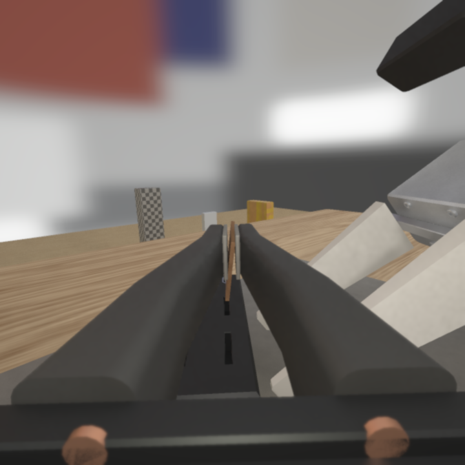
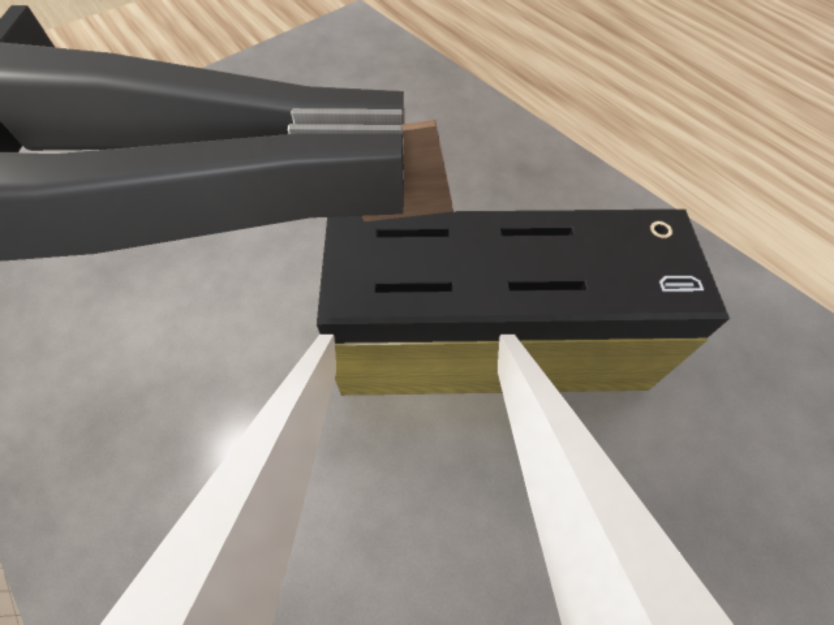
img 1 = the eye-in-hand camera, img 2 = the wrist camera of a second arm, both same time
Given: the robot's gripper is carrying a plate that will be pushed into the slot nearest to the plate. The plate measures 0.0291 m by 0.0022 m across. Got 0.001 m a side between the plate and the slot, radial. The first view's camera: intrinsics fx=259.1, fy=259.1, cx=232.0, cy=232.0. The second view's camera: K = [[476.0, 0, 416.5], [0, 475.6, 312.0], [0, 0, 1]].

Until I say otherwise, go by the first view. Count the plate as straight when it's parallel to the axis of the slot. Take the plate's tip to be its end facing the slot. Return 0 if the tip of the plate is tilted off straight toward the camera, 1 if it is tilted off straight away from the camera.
1
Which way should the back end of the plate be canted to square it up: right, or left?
It should be canted left.
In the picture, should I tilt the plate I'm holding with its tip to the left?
No
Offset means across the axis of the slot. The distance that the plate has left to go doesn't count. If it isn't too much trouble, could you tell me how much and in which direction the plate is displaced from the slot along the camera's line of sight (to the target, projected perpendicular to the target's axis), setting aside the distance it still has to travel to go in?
1.9 mm toward the camera
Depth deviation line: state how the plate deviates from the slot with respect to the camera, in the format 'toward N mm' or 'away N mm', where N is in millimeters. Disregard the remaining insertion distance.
toward 1.9 mm
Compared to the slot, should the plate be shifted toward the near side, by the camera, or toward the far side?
Toward the far side, 1.9 mm.
